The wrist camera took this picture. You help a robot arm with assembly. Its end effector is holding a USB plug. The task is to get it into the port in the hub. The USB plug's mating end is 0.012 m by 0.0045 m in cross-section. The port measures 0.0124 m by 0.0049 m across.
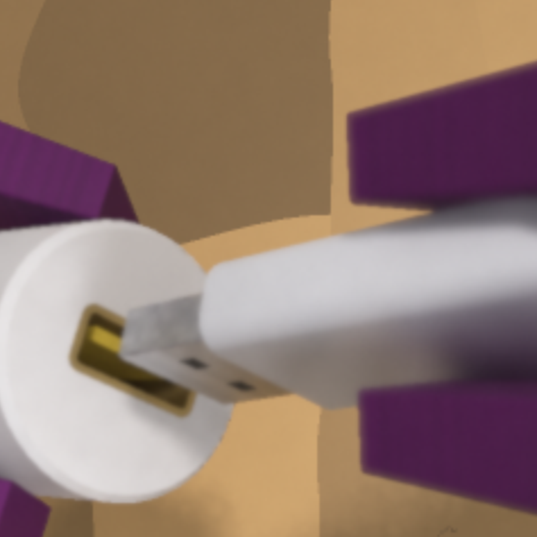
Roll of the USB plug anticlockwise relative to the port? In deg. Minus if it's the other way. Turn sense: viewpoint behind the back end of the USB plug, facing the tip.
1

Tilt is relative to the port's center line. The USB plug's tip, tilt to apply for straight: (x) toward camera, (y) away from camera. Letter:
y

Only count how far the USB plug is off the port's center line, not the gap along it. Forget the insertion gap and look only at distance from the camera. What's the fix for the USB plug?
Move it away from the camera.

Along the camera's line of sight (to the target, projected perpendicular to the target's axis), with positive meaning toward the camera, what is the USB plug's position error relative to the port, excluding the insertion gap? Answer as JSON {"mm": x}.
{"mm": 1.7}

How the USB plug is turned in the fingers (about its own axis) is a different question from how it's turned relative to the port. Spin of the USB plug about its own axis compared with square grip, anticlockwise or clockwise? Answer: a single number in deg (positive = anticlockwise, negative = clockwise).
-25

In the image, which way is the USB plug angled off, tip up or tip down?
Tip down
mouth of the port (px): (139,363)
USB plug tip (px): (177,359)
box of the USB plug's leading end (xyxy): [116, 308, 232, 406]
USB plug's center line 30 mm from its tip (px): (450,309)
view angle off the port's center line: 37 degrees
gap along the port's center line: 7.6 mm
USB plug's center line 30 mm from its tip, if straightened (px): (440,356)
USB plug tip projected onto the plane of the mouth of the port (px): (123,359)
